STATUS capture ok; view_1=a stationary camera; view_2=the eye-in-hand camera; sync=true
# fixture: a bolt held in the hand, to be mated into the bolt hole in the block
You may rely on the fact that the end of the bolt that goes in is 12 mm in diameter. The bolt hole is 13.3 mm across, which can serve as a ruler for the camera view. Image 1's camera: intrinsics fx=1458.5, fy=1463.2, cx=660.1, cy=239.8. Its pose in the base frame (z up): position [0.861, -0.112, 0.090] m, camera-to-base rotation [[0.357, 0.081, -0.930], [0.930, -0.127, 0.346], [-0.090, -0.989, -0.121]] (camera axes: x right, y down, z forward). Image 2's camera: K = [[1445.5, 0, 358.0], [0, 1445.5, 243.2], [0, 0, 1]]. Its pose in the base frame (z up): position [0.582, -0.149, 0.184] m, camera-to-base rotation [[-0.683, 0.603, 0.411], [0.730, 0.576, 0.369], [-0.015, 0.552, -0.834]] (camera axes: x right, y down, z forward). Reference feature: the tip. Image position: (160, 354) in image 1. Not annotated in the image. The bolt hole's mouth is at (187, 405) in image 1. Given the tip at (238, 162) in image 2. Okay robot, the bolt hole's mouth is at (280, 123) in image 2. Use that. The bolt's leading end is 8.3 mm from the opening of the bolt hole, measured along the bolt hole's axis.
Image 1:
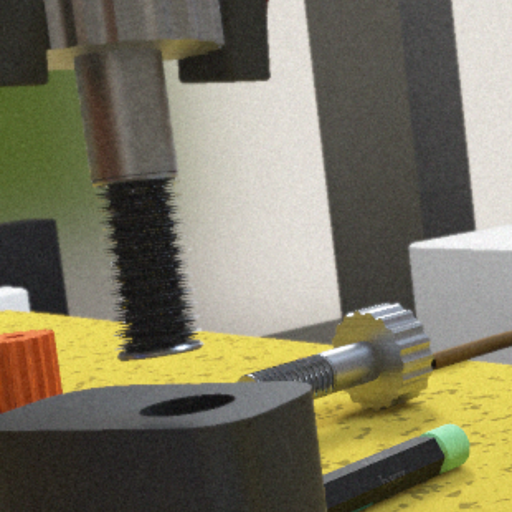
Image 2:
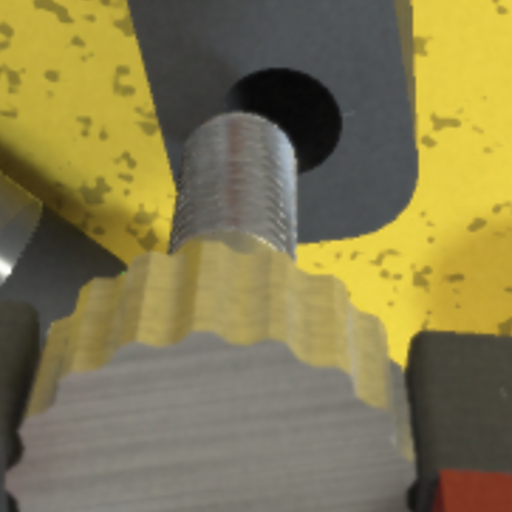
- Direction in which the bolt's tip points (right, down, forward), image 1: [0.13, 0.99, 0.04]
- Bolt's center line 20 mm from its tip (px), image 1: (140, 212)
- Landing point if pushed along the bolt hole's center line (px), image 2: (245, 123)
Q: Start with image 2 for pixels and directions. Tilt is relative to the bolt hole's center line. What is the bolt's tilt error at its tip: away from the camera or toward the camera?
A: The tip is off by 4° away from the camera.
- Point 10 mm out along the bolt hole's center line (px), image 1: (178, 336)
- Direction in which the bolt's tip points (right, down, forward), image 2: [-0.04, -0.49, 0.87]
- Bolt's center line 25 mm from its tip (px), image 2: (229, 289)
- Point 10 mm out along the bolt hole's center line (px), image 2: (274, 170)
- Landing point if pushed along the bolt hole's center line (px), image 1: (168, 411)
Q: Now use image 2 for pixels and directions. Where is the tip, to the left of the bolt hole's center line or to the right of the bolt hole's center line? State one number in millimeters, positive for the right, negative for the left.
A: -4
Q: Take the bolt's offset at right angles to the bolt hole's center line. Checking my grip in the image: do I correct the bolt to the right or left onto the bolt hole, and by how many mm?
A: Right, 4 mm
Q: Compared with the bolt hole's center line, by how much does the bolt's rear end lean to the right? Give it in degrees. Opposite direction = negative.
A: 2
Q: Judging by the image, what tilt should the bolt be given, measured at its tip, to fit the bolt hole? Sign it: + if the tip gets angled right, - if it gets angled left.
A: 2°
